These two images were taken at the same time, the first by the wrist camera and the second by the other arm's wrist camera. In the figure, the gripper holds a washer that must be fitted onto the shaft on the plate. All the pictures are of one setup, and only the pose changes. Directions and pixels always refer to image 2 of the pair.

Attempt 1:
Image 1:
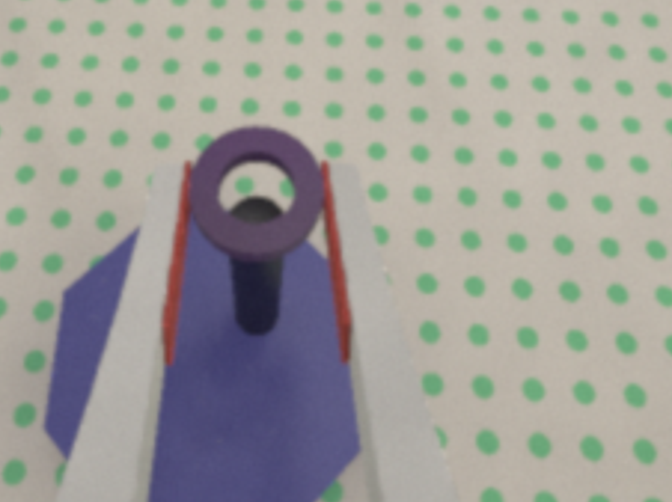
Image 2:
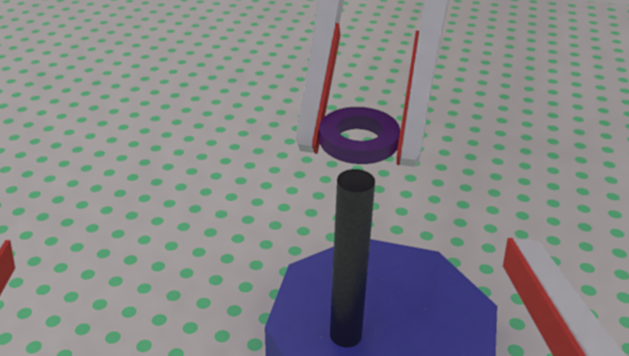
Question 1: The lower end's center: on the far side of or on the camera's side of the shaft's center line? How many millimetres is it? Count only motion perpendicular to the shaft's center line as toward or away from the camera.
0.0 mm

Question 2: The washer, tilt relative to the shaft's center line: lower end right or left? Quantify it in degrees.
0°

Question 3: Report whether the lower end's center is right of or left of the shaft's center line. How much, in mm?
0.0 mm

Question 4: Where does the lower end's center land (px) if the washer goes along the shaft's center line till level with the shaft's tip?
[356, 180]

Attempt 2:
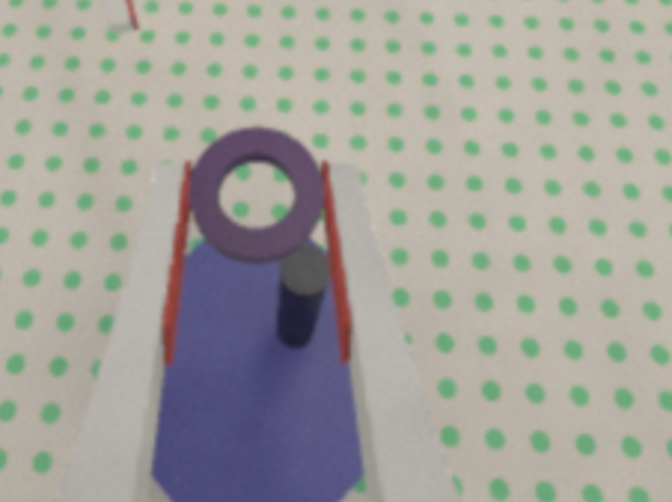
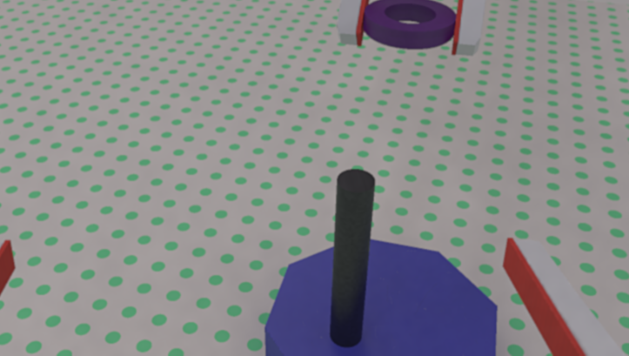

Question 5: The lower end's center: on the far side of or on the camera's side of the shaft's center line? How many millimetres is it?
0.2 mm to the camera's side

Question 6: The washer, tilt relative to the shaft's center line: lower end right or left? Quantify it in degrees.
1° left

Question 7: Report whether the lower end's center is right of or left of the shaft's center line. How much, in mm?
8.8 mm right

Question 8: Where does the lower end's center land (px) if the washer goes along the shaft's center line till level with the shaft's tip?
[391, 184]

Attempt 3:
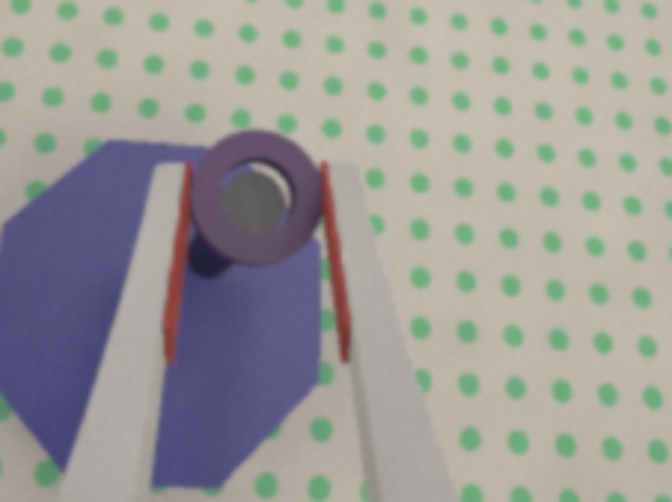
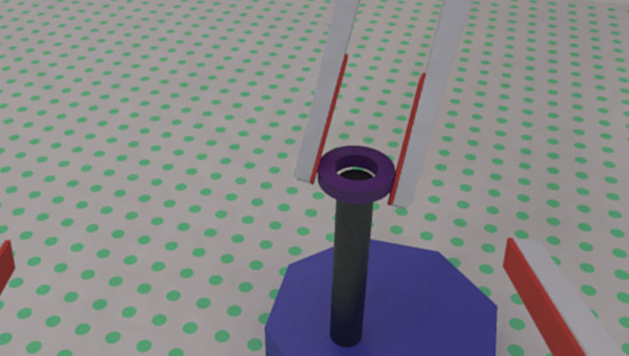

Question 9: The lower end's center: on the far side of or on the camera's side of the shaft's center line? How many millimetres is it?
0.3 mm to the camera's side

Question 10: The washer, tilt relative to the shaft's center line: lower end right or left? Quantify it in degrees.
0°

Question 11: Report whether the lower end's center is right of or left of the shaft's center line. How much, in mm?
0.2 mm left

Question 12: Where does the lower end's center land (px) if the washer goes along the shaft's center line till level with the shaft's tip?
[355, 181]
